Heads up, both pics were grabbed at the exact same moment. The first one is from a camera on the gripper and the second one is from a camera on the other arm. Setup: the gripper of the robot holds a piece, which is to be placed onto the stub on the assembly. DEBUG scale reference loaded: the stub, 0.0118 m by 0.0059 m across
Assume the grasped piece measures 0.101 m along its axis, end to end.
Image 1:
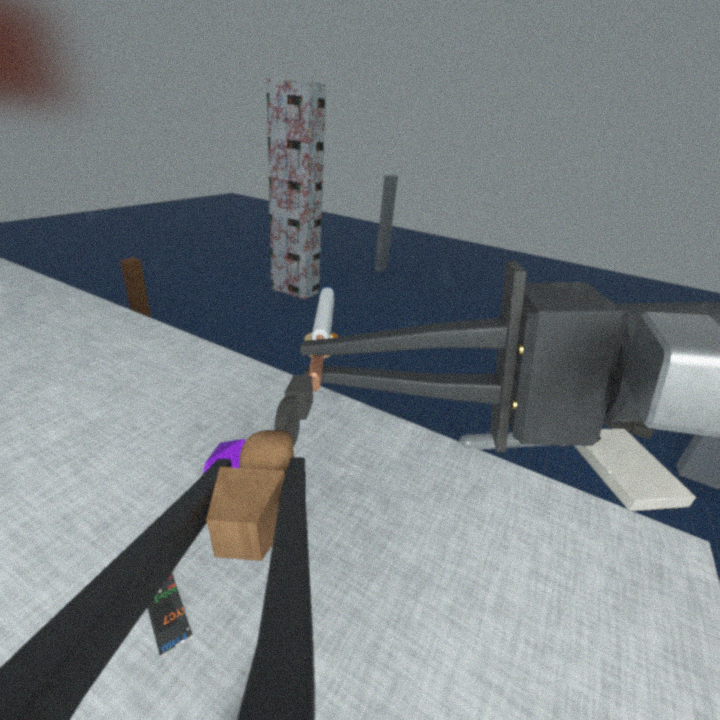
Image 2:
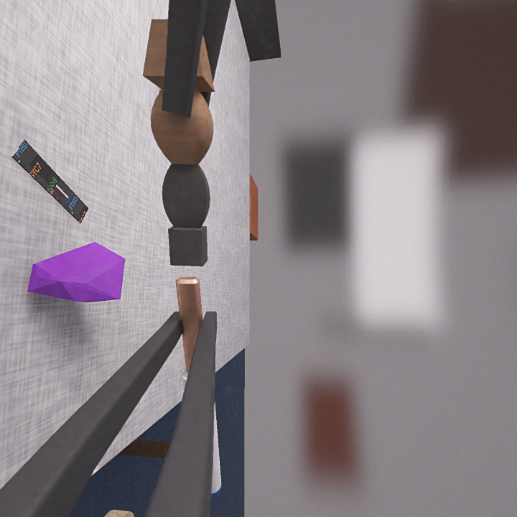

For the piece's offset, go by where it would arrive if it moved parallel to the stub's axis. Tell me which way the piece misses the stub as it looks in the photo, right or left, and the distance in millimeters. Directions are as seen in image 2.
Right, 1.9 millimeters
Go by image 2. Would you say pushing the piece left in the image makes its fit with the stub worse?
No
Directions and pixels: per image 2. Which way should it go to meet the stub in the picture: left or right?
Left
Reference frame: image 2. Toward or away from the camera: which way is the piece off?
Away from the camera
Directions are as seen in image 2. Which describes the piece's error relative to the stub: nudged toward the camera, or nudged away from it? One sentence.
It's nudged away from the camera.
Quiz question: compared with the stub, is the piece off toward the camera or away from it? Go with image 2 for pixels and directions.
Away from it
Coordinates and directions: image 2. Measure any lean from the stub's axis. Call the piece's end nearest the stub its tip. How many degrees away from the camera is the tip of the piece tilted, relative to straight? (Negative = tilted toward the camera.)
-6°
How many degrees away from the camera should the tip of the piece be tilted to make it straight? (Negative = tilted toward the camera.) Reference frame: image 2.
6°
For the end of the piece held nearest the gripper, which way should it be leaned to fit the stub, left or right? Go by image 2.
left
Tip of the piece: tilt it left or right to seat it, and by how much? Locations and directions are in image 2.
Right by 3°
